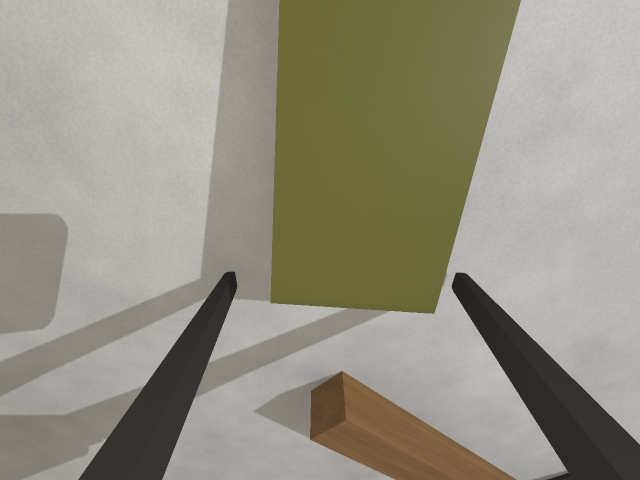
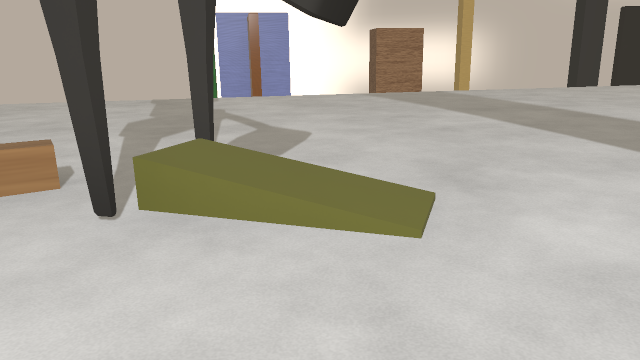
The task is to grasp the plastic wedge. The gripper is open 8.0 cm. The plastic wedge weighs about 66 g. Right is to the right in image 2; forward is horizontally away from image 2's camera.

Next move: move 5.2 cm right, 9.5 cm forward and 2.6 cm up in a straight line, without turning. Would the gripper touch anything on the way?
Yes.
